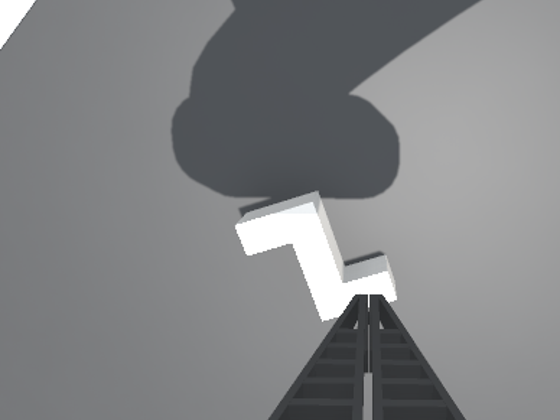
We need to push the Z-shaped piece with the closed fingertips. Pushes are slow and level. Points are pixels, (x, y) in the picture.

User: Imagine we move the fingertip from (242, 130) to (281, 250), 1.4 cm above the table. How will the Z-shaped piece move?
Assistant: It slides, and turns counterclockwise by about 15° (seen from above).
